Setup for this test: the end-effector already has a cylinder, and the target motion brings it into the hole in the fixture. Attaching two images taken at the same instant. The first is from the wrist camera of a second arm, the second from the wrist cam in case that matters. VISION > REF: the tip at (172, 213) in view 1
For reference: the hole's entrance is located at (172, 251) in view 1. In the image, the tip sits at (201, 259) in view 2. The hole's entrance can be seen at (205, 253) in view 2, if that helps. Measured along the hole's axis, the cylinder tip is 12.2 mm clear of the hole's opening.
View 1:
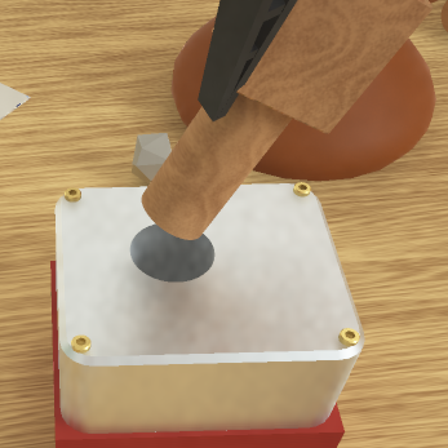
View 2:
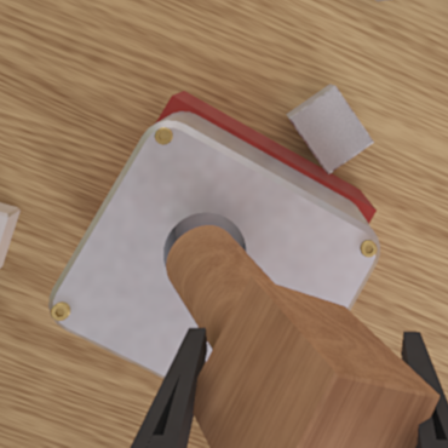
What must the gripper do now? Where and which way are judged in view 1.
Tilt the cylinder's tail end 25° to the left and 10° nearer to the camera, pivoting on its tip. Move the cylinder 2 mm nearer to the camera. Then push it straight in.

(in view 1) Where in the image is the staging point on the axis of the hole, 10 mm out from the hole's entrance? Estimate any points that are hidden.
(176, 225)

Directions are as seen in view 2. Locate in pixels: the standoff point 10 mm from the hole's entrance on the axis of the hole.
(202, 264)

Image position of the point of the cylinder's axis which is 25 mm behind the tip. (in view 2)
(237, 306)

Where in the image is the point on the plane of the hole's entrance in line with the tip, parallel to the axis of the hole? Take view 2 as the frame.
(205, 245)

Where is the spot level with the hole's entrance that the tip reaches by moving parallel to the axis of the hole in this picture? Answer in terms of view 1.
(167, 246)
